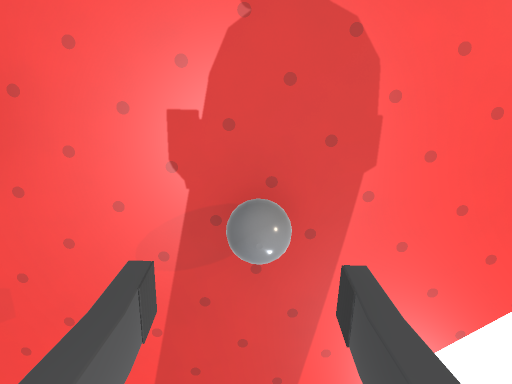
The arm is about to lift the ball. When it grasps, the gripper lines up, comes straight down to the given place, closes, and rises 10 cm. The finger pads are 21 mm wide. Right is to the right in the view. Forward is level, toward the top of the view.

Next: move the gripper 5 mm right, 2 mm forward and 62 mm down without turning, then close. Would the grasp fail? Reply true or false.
true

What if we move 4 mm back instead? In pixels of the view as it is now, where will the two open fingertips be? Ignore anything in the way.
(156, 297) and (337, 300)

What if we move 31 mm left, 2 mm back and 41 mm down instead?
(111, 240) and (252, 243)

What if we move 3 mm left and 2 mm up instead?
(145, 290) and (331, 293)

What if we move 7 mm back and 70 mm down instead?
(189, 225) and (309, 228)

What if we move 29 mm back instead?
(162, 352) and (333, 355)

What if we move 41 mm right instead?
(268, 286) and (450, 290)

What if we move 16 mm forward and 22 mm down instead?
(165, 222) and (329, 225)
